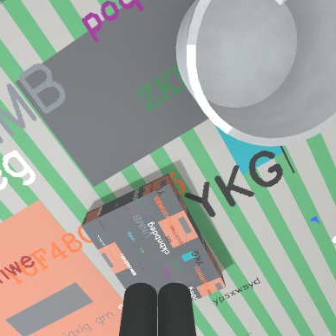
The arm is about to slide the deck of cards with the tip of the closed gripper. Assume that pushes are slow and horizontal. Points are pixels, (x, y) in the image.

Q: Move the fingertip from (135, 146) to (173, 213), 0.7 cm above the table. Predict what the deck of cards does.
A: It slides, and turns clockwise by about 25° (seen from above).
